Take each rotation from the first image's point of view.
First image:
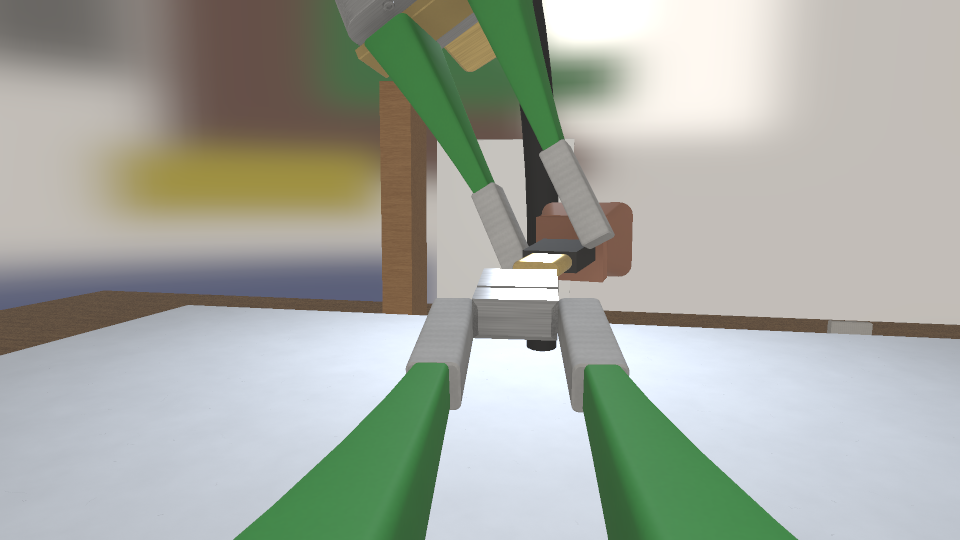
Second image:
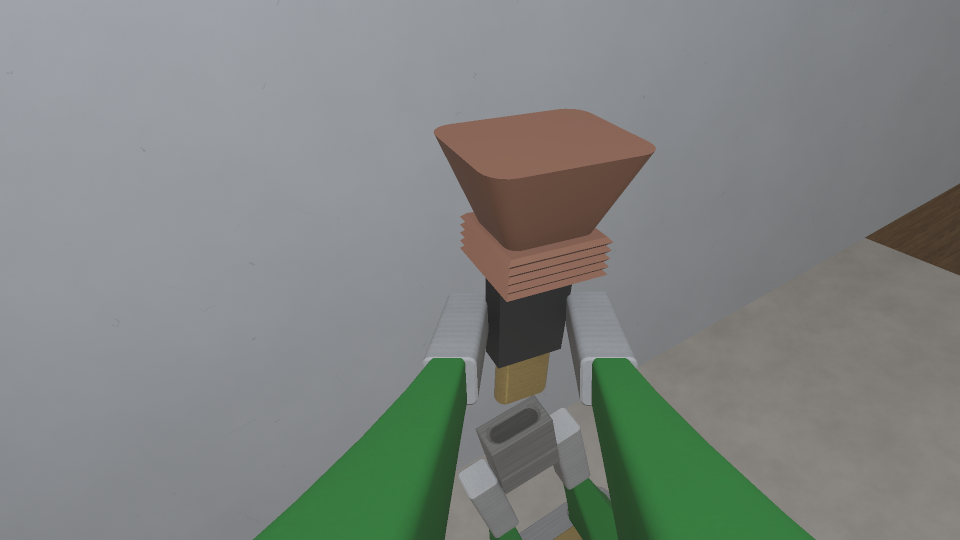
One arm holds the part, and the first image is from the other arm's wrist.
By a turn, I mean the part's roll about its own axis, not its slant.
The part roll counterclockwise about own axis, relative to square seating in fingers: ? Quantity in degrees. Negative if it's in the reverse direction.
-29

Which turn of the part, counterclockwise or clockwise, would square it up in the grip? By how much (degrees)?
Counterclockwise, 29 degrees
